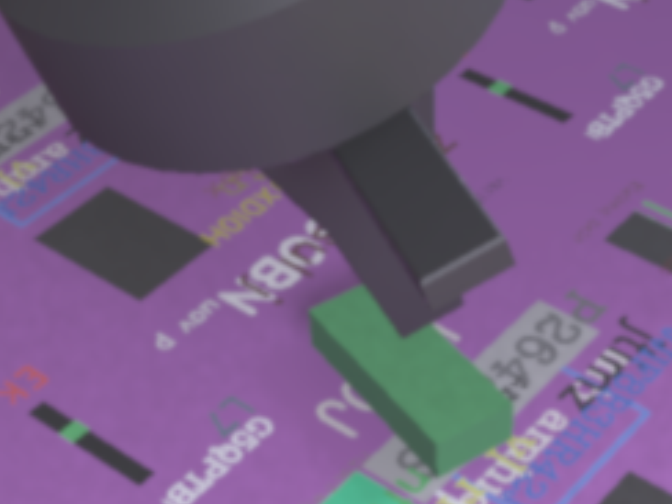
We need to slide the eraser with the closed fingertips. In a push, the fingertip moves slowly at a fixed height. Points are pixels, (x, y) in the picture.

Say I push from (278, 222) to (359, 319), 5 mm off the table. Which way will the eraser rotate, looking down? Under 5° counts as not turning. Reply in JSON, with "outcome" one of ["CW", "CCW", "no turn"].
{"outcome": "no turn"}
